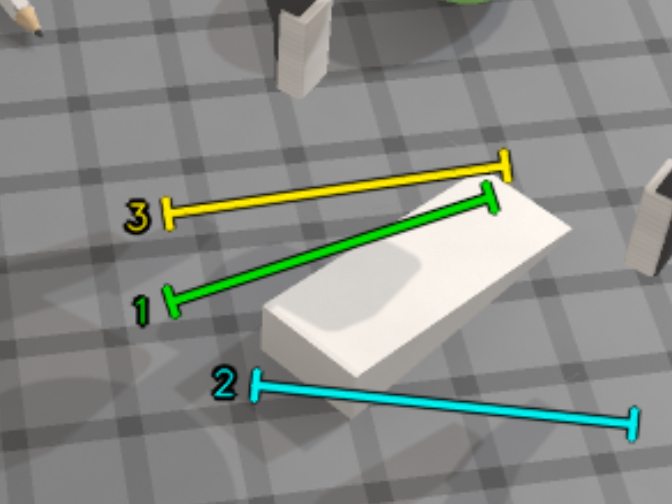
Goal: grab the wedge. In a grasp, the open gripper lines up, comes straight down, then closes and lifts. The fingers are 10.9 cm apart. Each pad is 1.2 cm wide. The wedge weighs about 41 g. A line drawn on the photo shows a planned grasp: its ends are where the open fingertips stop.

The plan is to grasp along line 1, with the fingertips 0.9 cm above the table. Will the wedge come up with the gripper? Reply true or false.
false
